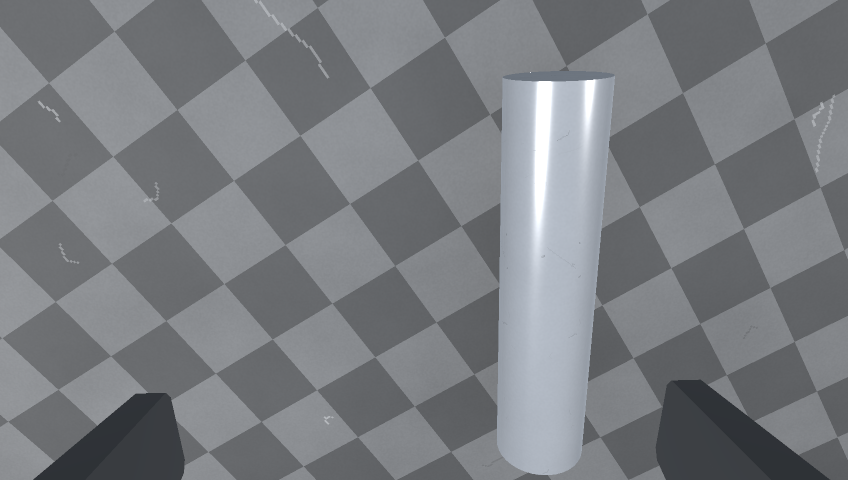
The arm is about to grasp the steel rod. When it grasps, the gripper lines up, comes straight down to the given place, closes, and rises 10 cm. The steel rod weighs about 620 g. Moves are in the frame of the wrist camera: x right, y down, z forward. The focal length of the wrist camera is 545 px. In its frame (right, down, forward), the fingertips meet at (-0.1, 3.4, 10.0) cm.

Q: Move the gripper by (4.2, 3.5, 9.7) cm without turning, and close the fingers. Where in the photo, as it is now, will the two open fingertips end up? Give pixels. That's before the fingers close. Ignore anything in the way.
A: (416, 434) and (661, 428)

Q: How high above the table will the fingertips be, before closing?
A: 0.6 cm

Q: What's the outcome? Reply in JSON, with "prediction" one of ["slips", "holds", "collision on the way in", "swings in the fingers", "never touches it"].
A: {"prediction": "swings in the fingers"}

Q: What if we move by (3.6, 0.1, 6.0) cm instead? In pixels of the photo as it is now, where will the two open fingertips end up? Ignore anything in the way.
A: (393, 361) and (696, 353)

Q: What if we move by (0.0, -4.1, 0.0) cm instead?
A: (178, 206) and (661, 196)

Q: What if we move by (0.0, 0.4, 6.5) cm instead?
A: (275, 368) and (567, 361)

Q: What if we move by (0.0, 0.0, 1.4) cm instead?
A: (210, 405) and (633, 395)

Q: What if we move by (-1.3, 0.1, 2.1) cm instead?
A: (160, 399) and (560, 389)

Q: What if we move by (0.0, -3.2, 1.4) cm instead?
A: (207, 250) and (633, 241)

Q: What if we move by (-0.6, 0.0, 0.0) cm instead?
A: (147, 429) and (631, 416)
